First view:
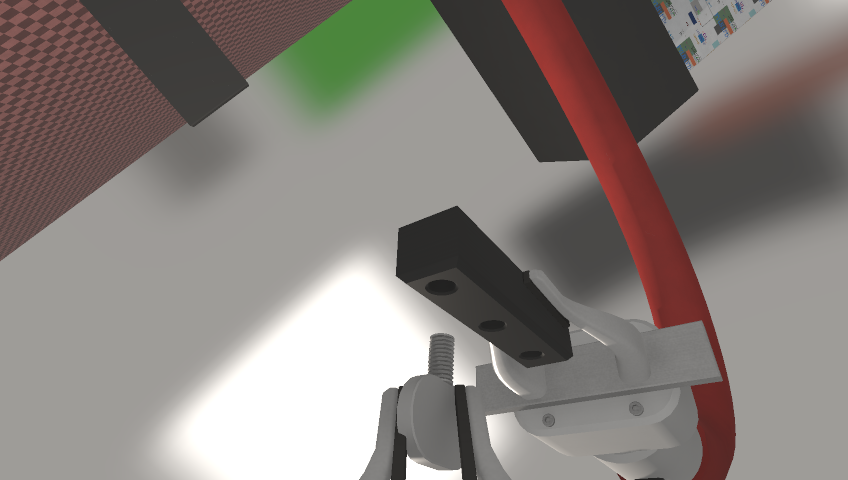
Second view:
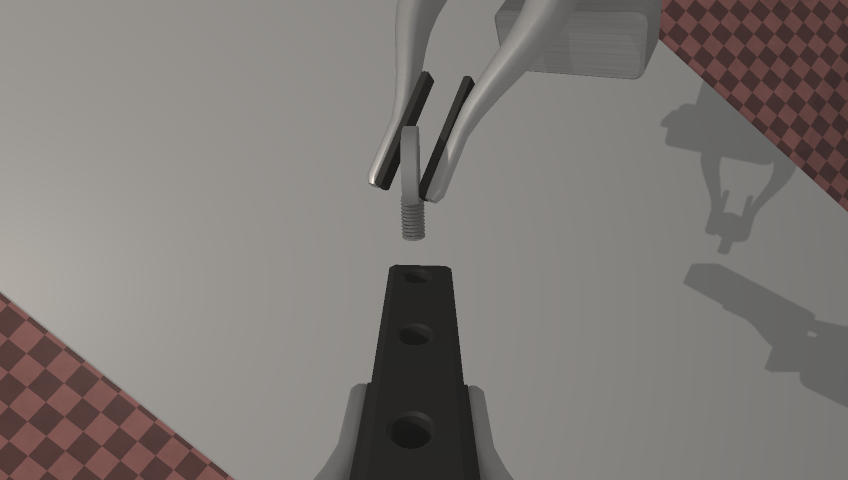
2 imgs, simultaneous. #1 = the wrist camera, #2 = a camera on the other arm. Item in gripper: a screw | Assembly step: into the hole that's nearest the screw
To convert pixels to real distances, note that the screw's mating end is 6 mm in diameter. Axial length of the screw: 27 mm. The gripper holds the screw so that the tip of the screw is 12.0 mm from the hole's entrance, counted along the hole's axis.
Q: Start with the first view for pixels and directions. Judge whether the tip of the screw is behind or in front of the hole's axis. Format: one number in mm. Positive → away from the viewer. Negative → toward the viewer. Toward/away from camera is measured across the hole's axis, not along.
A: 2.1
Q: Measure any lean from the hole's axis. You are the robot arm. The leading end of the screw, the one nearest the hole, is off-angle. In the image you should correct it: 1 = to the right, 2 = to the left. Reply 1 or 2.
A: 2
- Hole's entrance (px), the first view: [441, 287]
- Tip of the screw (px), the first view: [442, 337]
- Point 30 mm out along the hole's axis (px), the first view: [442, 415]
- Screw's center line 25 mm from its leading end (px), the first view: [436, 453]
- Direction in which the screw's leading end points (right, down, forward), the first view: [0.07, -0.82, 0.57]
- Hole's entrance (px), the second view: [417, 275]
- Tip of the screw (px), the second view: [413, 237]
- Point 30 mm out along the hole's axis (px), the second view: [419, 166]
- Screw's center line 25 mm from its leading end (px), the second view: [410, 138]
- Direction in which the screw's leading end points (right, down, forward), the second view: [0.02, 0.94, 0.35]
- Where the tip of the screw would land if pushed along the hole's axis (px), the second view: [412, 278]
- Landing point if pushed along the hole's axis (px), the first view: [442, 291]
